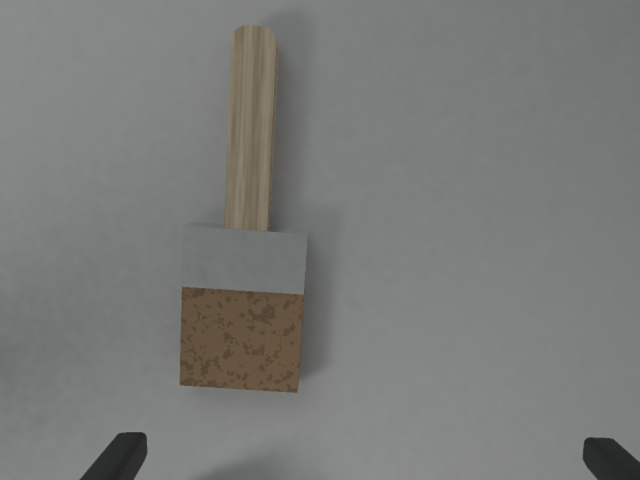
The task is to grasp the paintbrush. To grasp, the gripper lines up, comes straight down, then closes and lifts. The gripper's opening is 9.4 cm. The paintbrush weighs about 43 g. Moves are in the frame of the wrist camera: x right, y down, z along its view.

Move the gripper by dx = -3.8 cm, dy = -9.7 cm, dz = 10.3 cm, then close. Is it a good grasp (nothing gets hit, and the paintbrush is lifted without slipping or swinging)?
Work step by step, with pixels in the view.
Open fingertips: (135, 112) and (364, 114)
Their height above the table: 0.8 cm
Way in: clear.
The fingers overlap it by 0.4 cm from their tips.
Width at the pads: 1.7 cm
Once gripped, the pads press on it head-on.
Weight: about 43 g
Center of mass: (246, 249), 5.7 cm horizontally from the middle of where it's gripped
The pads can hold that.
Answer: Yes
